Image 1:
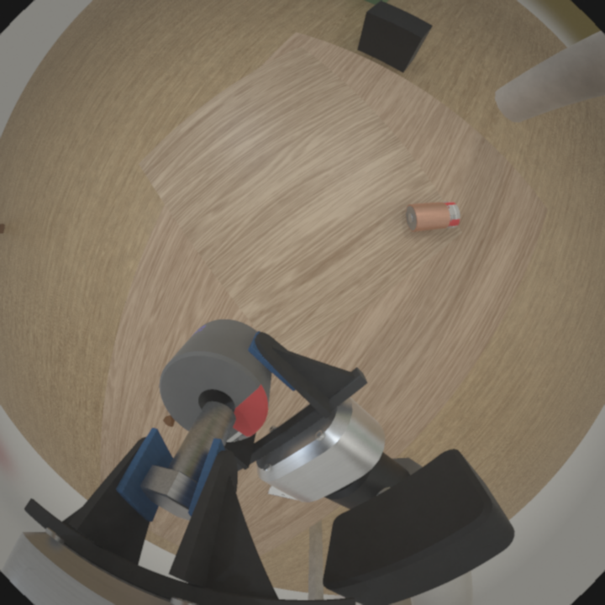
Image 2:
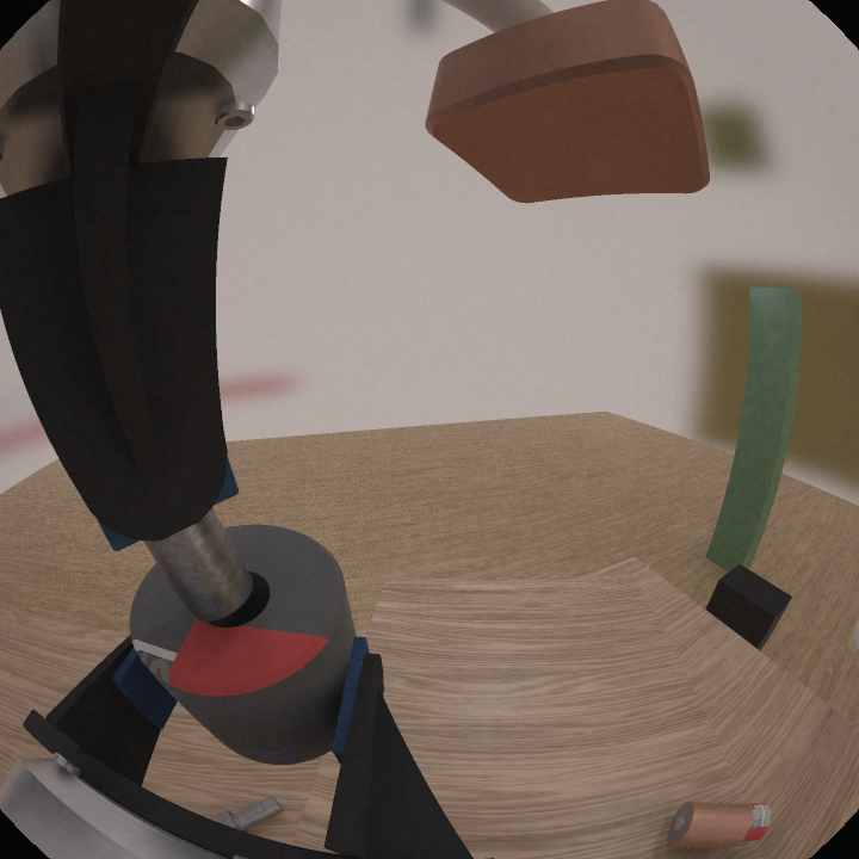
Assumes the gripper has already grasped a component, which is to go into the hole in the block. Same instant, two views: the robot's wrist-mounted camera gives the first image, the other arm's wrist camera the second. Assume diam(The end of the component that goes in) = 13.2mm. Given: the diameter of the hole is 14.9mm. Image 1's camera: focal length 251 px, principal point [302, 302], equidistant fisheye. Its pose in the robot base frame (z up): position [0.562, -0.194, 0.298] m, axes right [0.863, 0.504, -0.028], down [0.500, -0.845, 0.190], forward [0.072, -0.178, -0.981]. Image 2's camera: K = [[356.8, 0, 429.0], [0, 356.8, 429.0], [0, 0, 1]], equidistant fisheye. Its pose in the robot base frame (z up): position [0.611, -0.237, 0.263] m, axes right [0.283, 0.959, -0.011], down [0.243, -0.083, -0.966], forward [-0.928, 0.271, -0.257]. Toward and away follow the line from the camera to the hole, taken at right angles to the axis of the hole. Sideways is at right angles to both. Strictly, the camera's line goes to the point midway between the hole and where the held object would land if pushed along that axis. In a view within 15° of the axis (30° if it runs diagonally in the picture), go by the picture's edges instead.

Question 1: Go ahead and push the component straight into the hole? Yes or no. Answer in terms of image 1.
No. Tilt the component's tail end 6° right and 11° towards the camera, pivoting on its tip. Shift the component 2.4 mm left and 0.9 mm towards the camera. Then push it straight in.
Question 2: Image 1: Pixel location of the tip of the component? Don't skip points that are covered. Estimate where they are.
[220, 412]
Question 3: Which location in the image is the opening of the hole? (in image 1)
[216, 404]
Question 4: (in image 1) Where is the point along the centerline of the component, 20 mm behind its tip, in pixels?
[199, 453]
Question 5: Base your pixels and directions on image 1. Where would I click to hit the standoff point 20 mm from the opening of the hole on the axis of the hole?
[202, 441]
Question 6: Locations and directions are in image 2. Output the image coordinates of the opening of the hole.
[232, 596]
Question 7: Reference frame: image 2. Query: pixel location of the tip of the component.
[223, 597]
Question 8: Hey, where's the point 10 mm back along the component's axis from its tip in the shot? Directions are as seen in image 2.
[194, 552]
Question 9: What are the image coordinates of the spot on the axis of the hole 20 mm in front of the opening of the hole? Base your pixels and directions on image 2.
[196, 505]
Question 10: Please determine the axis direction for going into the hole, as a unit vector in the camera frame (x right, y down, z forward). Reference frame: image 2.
[0.00, 0.93, 0.36]
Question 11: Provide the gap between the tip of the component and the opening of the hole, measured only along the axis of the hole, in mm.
2.3
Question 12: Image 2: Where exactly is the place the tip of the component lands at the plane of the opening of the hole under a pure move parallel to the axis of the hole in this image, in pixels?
[227, 606]
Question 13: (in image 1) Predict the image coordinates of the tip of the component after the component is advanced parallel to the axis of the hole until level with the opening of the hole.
[221, 408]
